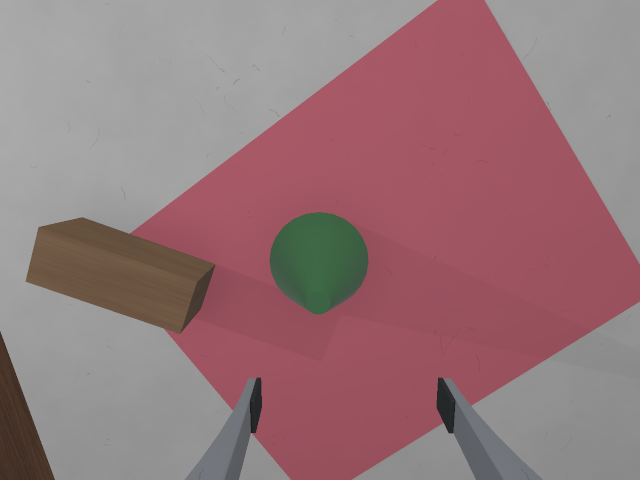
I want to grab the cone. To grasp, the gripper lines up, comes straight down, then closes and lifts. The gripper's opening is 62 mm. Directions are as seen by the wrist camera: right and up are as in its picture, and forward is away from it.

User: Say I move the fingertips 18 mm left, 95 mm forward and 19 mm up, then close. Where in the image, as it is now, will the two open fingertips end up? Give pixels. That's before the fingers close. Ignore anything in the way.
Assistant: (255, 299) and (360, 299)

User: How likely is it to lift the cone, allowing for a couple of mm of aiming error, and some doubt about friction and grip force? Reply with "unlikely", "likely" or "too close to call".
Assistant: likely

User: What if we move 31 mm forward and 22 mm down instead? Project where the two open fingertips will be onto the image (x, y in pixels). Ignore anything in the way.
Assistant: (272, 416) and (415, 416)

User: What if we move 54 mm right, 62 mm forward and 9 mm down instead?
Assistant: (385, 364) and (507, 364)

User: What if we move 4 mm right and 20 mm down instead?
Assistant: (273, 447) and (448, 447)

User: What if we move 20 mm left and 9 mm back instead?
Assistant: (197, 402) and (384, 402)

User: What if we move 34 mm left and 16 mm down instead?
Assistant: (166, 436) and (341, 436)

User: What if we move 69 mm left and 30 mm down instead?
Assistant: (67, 477) and (242, 477)

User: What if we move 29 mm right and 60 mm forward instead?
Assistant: (335, 347) and (459, 347)
